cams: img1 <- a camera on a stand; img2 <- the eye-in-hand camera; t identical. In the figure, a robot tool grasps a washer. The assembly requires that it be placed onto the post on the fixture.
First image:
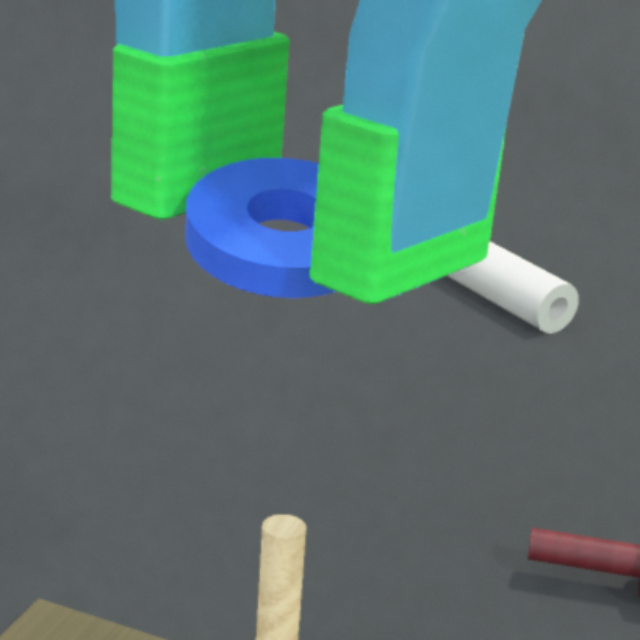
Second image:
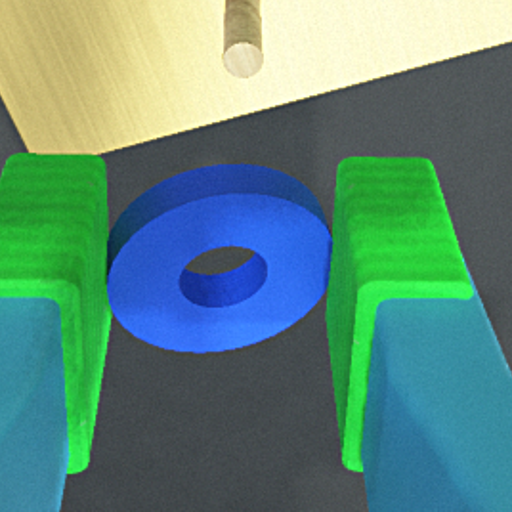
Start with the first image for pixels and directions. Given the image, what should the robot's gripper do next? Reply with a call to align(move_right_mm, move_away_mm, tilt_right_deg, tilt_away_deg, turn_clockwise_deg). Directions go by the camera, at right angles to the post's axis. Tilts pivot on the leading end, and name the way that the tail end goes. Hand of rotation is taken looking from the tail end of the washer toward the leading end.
align(2.6, -2.0, -2, 12, 0)
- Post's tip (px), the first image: (284, 526)
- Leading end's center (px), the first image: (282, 241)
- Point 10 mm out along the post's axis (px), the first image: (288, 465)
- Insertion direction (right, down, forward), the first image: [-0.04, 0.88, 0.48]
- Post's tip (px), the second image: (243, 60)
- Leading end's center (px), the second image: (217, 244)
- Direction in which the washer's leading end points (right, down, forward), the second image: [-0.20, -0.55, 0.81]
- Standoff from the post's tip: 42.5 mm
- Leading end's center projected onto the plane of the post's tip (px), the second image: (221, 61)
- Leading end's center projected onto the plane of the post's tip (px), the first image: (266, 517)

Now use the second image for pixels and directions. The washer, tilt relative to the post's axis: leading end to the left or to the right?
Left
